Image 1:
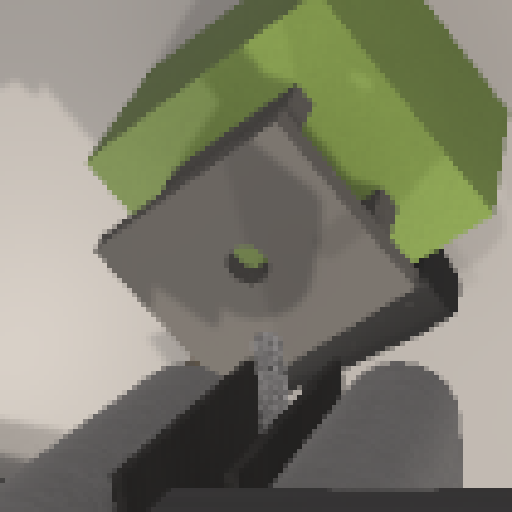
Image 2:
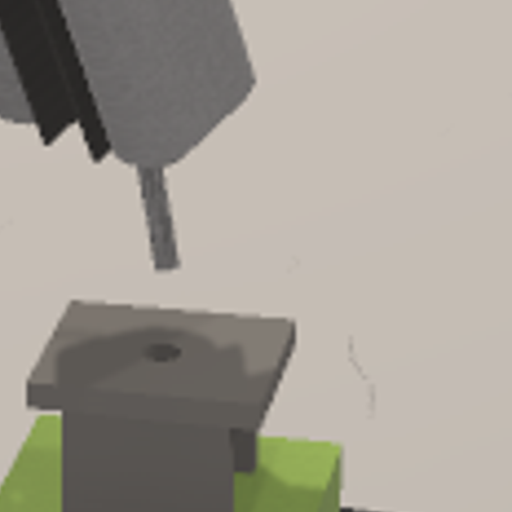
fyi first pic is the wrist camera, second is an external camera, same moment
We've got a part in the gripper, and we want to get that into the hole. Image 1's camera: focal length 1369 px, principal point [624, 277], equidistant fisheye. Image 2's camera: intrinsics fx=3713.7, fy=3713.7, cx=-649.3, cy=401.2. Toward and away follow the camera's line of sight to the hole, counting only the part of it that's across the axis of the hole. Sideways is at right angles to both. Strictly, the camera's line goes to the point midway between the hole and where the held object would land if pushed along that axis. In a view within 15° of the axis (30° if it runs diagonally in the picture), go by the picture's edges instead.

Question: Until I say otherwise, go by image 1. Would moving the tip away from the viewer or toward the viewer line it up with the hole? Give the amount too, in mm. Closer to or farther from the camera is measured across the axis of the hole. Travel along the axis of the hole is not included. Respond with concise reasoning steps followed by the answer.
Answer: Image 1: tip at [266, 343], hole at [248, 265]
Image 2: tip at [167, 268], hole at [160, 352]
Let g be the gap along the axis, d the offset away from image 1's camera, and s the offset to the right in image 1
s ≈ 4.5 mm
In image 1 it looks 6.3 mm out along the axis: 0.56 g + 0.83 d - 0.02 s = 6.3
In image 2 it looks 9.4 mm out along the axis: 0.9 g + 0.15 d + 0.4 s = 9.4
Solving: g = 8.1 mm, d = 2.3 mm
Answer: Toward, 2.3 mm
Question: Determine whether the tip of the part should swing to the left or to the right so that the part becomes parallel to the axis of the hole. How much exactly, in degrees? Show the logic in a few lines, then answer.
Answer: Tip at [266, 343]
10 mm back along its center line: [273, 405]
If it were straight, that would be at [245, 405]
The difference has a component of 26.8 px to the right
At about 10.9 px/mm, that's 26.8 / 10.9 = 2.5 mm
Its tail end leans asin(2.5 / 10) = 14° that way, so its tip points to the left
Answer: Right, 14 degrees
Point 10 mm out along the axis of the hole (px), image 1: [225, 320]
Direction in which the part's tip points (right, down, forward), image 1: [-0.28, -0.52, 0.81]
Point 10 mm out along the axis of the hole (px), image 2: [161, 270]
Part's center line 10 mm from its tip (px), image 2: [152, 181]
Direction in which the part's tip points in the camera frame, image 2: [0.22, 0.95, 0.21]
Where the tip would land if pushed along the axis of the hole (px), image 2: [166, 333]
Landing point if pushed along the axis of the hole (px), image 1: [282, 299]
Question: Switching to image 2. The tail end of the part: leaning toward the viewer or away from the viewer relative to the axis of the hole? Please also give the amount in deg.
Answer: Away, 12 degrees
